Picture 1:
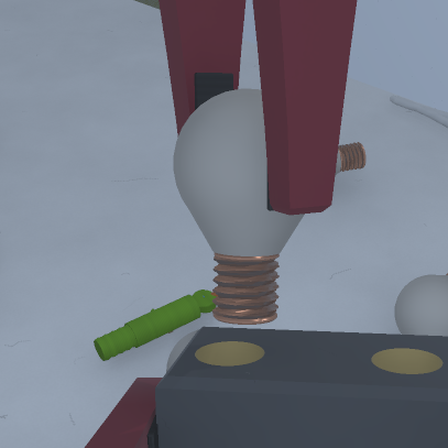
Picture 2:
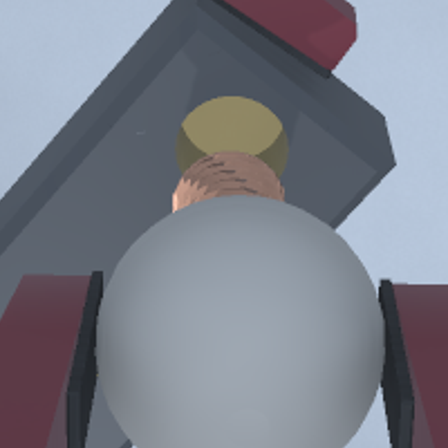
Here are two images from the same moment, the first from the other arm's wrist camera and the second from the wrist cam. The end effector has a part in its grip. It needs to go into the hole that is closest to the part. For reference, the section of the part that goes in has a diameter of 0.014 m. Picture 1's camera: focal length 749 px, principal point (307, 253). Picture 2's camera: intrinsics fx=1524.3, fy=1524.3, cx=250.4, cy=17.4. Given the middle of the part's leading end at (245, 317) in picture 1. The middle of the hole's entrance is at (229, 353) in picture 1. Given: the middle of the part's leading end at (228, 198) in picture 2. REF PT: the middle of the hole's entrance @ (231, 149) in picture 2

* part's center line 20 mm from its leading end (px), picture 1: (247, 222)
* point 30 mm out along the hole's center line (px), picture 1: (227, 211)
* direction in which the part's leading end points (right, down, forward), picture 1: [-0.03, 0.99, 0.15]
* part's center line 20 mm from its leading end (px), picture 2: (235, 282)
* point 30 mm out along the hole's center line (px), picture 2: (229, 253)
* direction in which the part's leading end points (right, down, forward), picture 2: [-0.05, -0.36, 0.93]
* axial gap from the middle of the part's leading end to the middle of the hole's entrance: 7.3 mm
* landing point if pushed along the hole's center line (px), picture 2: (229, 175)
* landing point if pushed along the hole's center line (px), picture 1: (245, 350)
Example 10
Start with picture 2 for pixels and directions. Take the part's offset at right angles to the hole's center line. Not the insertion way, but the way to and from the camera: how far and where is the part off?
3.6 mm too far from the camera
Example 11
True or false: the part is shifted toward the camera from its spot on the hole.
False
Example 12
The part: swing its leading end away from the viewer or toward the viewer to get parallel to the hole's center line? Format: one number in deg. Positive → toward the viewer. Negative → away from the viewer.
-4
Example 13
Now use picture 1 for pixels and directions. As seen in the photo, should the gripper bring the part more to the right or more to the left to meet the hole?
It should bring it more to the left.
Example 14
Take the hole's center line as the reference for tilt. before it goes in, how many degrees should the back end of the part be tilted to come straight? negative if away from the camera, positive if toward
+4°
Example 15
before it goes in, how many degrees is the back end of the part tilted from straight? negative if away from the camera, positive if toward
-4°
